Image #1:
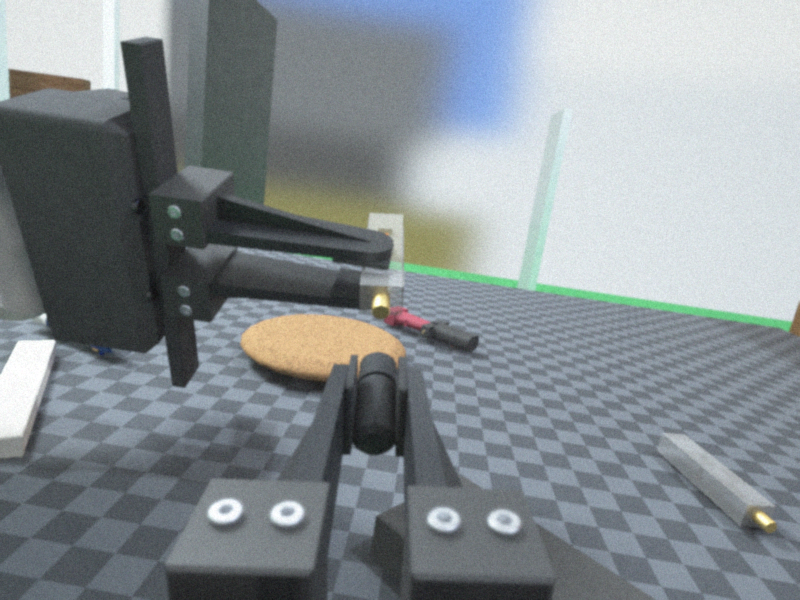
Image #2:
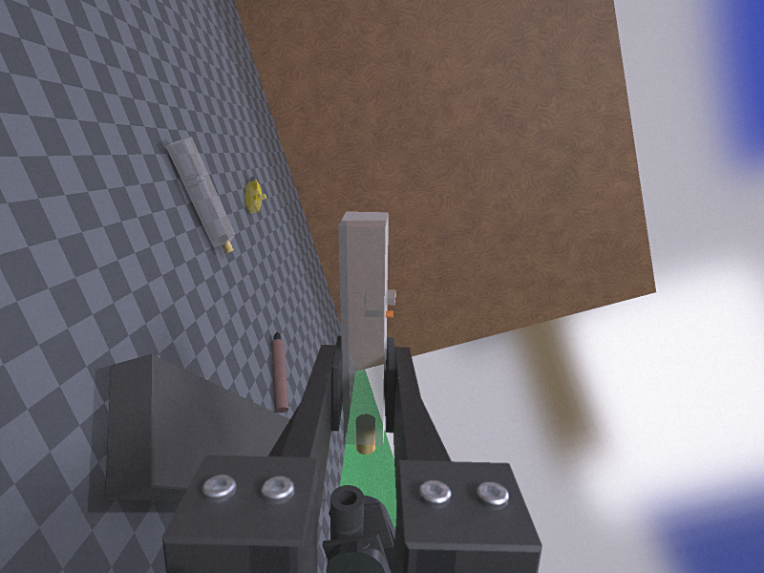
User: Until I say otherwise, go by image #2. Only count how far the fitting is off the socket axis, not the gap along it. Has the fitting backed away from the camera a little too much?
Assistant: No

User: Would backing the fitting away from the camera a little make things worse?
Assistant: No

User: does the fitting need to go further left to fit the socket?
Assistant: yes

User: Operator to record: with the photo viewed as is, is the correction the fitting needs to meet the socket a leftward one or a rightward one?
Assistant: Leftward

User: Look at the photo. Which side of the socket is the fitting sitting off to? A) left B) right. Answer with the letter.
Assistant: B

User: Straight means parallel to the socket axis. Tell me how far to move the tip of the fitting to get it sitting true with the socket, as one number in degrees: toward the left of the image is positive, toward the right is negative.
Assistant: 2°
